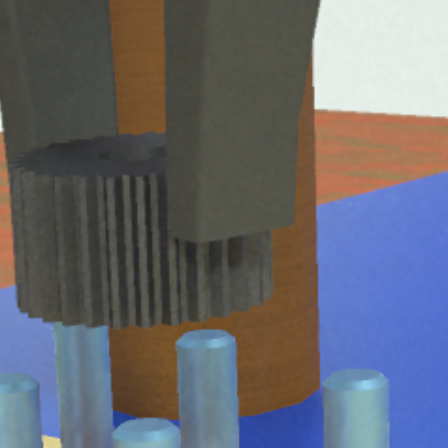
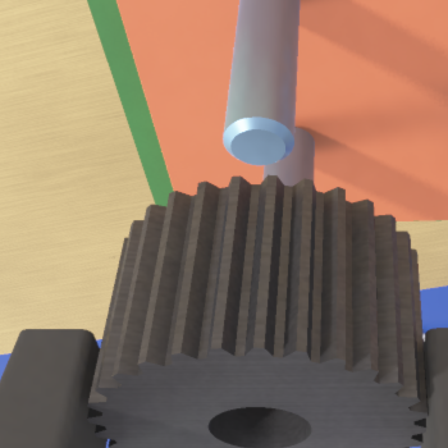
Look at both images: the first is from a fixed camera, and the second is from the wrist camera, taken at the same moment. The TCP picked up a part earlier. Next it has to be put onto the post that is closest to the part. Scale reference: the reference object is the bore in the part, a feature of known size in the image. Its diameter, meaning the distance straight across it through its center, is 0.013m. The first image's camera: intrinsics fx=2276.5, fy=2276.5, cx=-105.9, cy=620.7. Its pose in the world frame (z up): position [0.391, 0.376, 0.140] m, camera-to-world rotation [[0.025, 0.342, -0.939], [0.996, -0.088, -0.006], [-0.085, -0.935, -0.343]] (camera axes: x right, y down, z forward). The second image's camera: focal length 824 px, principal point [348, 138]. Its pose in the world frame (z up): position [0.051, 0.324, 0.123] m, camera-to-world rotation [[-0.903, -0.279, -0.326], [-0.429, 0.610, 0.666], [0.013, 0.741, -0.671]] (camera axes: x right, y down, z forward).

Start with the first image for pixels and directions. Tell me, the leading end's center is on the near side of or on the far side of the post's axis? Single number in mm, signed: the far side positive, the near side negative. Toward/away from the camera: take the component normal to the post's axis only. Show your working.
The first image: leading end at [144, 297], post at [145, 425]
The second image: leading end at [271, 268], post at [258, 147]
Let g be the gap along the axis, d the offset away from the first image's camera, and s the offset to the right in the first image
s ≈ 0.8 mm
In the first image it looks 21.2 mm out along the axis: 0.96 g + 0.27 d = 21.2
In the second image it looks 3.4 mm across the axis (right is positive): 0.91 d - 0.41 s = 3.4
Solving: g = 20.9 mm, d = 4.1 mm
=> +4.1

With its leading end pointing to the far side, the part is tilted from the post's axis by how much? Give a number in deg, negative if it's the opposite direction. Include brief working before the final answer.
Leading end at [144, 297]
20 mm back along its center line: [139, 177]
If it were straight, that would be at [138, 177]
The difference has a component of 0.2 px to the near side
At about 1.03 px/mm, that's 0.2 / 1.03 = 0.2 mm
Its back end leans asin(0.2 / 20) = 1° that way, so its leading end points to the far side
=> +1
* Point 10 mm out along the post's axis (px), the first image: [142, 367]
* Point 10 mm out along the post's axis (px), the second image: [254, 197]
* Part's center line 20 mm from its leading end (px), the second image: [262, 399]
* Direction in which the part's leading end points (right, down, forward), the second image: [0.00, -0.74, 0.67]
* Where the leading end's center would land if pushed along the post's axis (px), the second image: [278, 159]
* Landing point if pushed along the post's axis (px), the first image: [150, 418]

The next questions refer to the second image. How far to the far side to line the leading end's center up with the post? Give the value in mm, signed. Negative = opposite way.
-2.5

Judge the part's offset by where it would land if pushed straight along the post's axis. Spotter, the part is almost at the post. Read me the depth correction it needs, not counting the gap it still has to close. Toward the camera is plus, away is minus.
+2.5 mm
